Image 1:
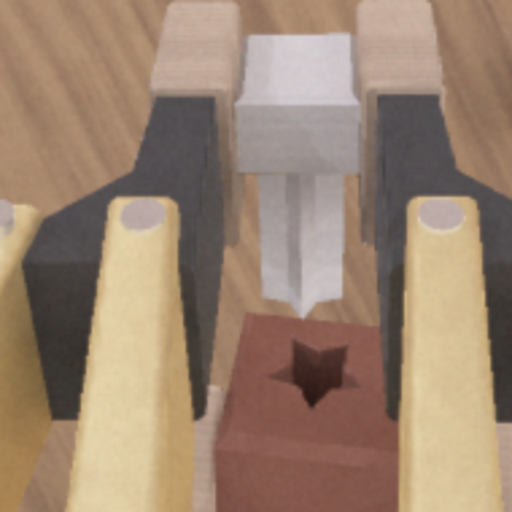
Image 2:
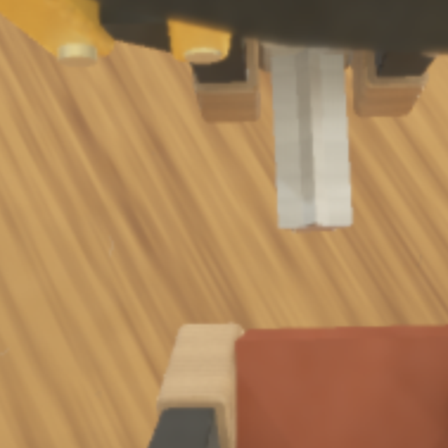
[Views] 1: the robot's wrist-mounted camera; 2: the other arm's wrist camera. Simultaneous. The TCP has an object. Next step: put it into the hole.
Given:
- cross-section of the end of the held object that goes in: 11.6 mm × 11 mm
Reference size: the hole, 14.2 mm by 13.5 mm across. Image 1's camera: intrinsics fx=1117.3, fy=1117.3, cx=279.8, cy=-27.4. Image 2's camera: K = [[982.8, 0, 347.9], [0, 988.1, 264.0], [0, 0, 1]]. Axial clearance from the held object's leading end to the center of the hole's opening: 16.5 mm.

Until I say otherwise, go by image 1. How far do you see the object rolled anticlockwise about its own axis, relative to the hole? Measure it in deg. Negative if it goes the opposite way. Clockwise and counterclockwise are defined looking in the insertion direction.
6

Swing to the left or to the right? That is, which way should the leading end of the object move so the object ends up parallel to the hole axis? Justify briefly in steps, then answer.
Leading end at (302, 289)
30 mm back along its center line: (299, 125)
If it were straight, that would be at (308, 118)
The difference has a component of 7.9 px to the left
At about 7.48 px/mm, that's 7.9 / 7.48 = 1.1 mm
Its rear end leans asin(1.1 / 30) = 2° that way, so its leading end points to the right
Answer: left

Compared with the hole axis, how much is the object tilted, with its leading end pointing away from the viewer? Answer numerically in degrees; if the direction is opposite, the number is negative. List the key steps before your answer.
If it were straight, the object would be seen about 47° from end-on
It's seen about 44° from end-on
Its rear end leans 47 - 44 = 3° toward the viewer, so its leading end points away from the viewer
Answer: 3

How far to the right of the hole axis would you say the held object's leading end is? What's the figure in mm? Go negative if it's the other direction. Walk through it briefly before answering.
Leading end at (302, 289), hole at (316, 369)
Gap along the axis ≈ 16.5 mm
Pushed straight in, it lands at (300, 372)
Its miss has a component of 16.0 px to the left
Scale that way ≈ 6.53 px/mm
Offset = 16.0 / 6.53 = 2.5 mm
Answer: -2.5
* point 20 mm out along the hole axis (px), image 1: (320, 268)
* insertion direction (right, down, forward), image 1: [-0.01, 0.89, 0.45]
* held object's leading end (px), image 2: (315, 229)
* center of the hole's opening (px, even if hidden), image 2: (332, 333)
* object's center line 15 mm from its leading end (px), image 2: (310, 135)
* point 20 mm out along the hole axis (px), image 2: (329, 207)
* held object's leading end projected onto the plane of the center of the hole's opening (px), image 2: (316, 333)
